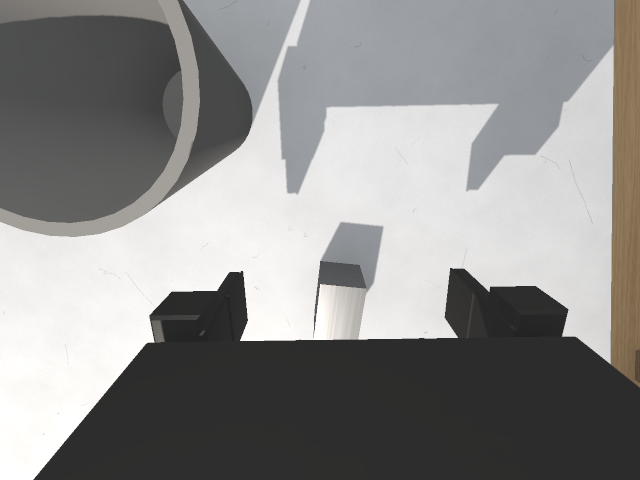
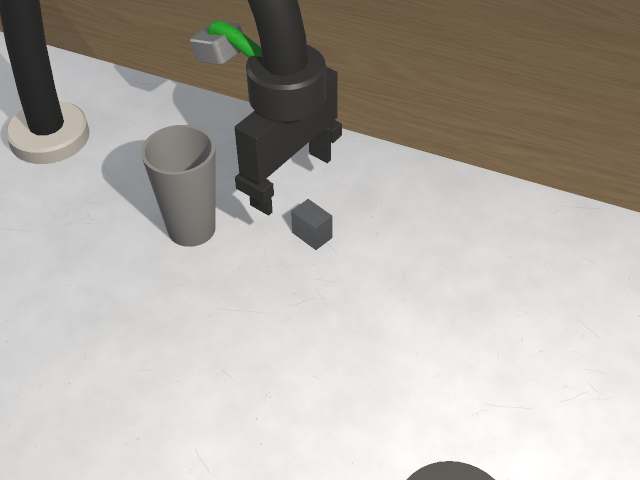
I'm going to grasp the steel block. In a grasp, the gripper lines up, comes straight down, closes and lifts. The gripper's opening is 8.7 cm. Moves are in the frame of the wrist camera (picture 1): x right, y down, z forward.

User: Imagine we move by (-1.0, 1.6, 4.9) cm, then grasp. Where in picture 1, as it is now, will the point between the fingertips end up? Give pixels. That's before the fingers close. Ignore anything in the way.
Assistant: (322, 307)

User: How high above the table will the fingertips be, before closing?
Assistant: 1.7 cm

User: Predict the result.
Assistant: It's held firmly, and lifts cleanly.

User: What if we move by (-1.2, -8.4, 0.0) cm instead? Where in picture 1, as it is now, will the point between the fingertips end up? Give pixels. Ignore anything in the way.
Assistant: (319, 99)

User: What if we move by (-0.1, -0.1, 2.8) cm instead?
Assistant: (339, 284)

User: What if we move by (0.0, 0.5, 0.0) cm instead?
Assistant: (346, 307)
